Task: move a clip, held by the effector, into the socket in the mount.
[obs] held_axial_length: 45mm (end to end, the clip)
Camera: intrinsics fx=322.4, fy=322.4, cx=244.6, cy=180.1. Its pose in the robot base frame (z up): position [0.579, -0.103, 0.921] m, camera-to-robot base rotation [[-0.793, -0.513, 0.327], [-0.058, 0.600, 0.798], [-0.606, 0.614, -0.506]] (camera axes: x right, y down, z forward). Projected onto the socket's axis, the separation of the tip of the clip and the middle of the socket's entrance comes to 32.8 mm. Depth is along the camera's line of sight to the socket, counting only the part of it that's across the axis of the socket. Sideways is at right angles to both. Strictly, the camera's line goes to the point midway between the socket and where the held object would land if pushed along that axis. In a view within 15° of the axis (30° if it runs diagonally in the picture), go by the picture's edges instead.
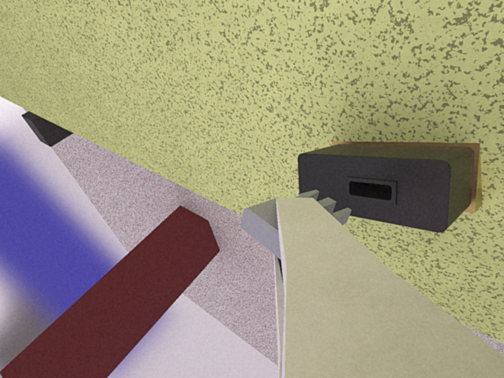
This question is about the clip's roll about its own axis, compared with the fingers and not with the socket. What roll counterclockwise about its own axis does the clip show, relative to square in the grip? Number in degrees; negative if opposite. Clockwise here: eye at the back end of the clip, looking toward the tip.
-12

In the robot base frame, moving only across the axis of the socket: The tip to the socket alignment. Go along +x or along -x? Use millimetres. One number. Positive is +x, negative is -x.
-2

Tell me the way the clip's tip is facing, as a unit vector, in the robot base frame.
[-0.26, 0.38, -0.89]

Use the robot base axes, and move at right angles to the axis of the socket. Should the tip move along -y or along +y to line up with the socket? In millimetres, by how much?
-y, 1 mm

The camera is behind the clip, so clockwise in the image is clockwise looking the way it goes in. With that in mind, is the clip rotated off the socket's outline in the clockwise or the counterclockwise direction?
It's rotated off in the clockwise direction.

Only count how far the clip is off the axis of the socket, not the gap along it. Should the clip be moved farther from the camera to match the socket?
No

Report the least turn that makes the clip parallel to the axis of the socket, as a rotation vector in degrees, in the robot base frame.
[-1, -1, 0]

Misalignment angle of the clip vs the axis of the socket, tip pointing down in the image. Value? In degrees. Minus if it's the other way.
+1

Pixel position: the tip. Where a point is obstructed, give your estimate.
[330, 205]

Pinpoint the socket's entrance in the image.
[369, 190]

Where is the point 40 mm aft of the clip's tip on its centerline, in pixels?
[272, 231]

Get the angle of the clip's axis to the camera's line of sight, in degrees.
36 deg

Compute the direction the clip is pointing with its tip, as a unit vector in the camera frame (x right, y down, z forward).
[0.72, -0.19, 0.66]

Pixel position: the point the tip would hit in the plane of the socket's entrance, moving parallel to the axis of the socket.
[364, 189]

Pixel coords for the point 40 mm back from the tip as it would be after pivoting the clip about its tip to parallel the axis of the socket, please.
[273, 233]

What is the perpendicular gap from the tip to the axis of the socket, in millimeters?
3 mm
